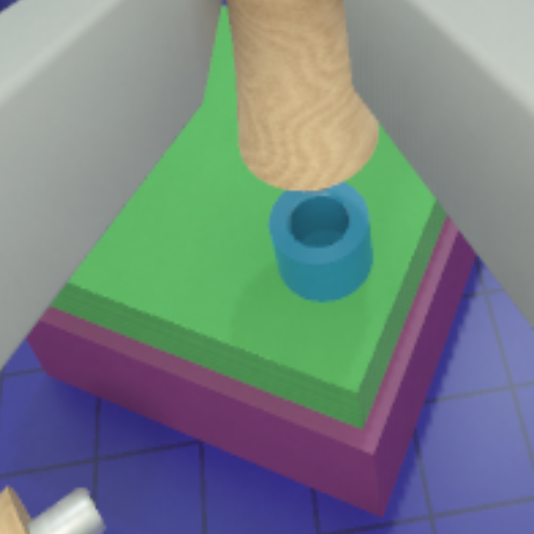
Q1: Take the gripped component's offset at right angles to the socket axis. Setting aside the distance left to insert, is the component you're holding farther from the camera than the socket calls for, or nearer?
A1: Farther
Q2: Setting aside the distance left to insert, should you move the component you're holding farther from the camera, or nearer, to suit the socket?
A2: Nearer
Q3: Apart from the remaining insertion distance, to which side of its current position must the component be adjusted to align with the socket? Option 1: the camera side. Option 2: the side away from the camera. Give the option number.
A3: 1
